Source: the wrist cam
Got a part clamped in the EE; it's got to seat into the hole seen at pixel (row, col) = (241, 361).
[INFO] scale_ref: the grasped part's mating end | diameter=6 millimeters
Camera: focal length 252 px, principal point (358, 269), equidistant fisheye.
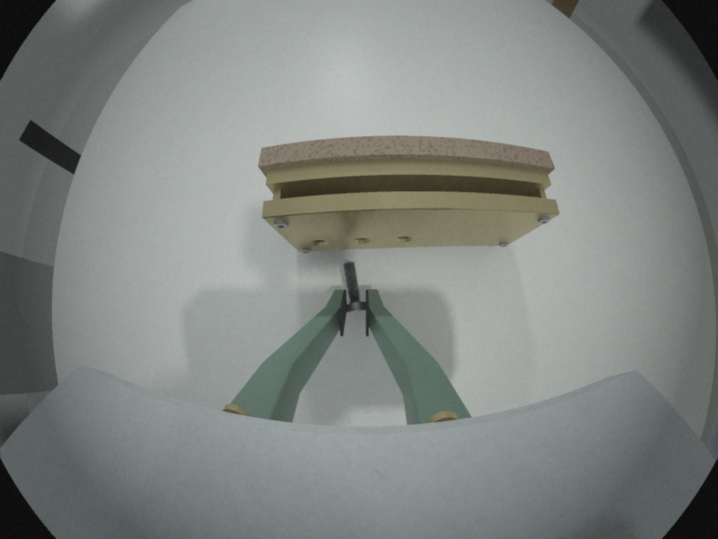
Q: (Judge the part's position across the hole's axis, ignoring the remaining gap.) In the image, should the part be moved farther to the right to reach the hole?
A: Yes

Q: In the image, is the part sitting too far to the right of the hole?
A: No

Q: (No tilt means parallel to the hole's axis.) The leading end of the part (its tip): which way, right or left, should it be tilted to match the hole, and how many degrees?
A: Right, 8°

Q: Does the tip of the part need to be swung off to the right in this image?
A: Yes.

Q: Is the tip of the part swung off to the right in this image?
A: No.

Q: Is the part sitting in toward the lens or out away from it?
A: out

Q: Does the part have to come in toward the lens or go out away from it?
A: in
